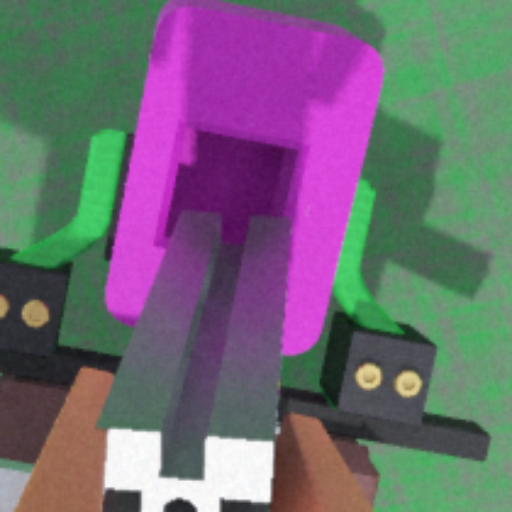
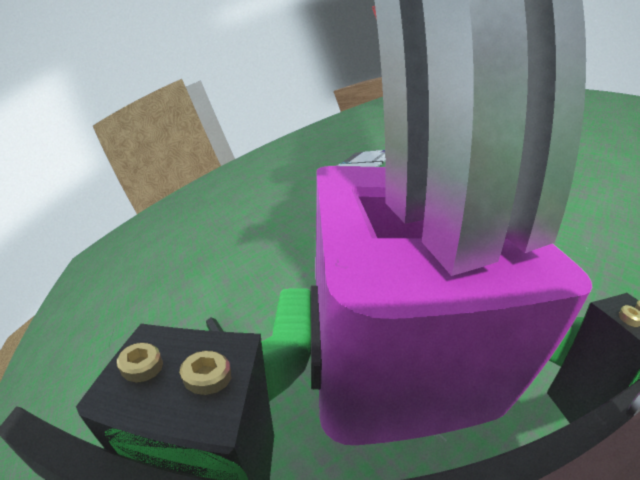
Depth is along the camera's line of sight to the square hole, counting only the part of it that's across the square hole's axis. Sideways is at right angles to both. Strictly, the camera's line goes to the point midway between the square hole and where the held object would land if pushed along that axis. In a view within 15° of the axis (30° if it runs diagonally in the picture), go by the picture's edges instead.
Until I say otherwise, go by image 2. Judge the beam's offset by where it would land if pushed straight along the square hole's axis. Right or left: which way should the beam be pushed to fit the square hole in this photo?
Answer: It should be pushed to the left.
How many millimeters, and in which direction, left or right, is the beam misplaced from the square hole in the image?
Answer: 8.4 mm, right
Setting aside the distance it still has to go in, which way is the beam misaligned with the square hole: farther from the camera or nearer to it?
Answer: Nearer
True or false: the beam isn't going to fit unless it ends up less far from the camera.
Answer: False
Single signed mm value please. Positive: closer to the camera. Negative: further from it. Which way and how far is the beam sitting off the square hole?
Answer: 9.3
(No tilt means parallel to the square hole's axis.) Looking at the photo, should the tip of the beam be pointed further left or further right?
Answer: It should be pointed further left.
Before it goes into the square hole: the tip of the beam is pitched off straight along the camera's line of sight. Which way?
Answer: Away from the lens
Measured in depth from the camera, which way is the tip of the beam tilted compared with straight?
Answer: Away from the camera
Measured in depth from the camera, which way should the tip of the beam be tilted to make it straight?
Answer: Toward the camera
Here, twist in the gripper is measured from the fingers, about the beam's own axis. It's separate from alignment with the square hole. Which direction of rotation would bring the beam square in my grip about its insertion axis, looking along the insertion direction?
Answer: Clockwise
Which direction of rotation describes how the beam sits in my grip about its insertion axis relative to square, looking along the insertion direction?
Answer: Counterclockwise
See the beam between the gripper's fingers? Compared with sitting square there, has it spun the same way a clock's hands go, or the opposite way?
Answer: It has spun the opposite way to a clock's hands, by 11.8°.
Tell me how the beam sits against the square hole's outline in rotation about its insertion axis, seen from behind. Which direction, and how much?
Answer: Counterclockwise, 9.2 degrees
